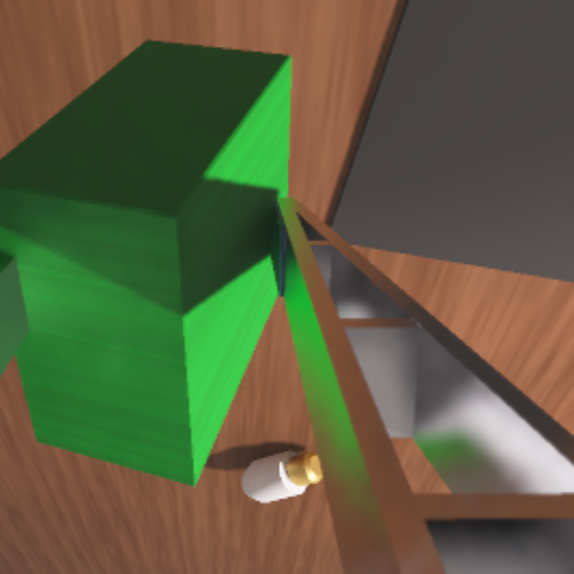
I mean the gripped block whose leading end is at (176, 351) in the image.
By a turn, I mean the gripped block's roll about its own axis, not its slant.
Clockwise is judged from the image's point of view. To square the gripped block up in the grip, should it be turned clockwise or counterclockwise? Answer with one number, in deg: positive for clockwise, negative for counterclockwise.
-19
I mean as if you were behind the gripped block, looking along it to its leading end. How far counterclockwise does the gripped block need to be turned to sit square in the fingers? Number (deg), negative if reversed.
19
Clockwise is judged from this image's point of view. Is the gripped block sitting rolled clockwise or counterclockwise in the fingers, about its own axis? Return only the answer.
Clockwise
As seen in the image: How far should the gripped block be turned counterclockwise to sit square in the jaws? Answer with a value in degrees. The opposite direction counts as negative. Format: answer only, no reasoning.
19
